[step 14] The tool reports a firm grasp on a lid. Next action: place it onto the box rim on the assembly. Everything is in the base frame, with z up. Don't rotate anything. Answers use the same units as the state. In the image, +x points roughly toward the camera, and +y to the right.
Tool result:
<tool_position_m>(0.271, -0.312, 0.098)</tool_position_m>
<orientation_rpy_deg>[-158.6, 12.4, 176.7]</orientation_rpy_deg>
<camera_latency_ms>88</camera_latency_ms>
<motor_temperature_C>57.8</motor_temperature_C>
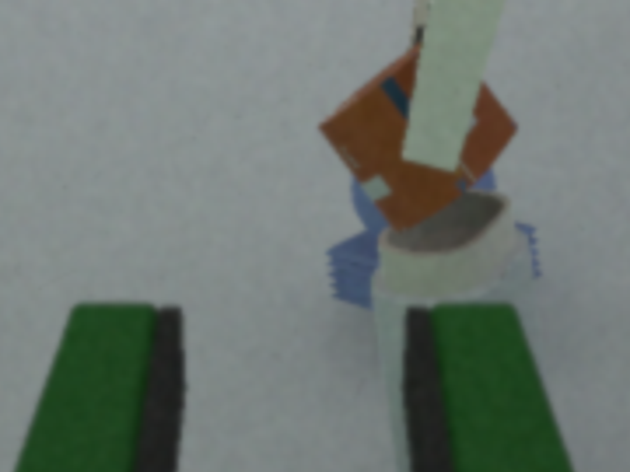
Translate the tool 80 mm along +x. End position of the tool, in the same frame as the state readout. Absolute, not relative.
(0.351, -0.312, 0.098)
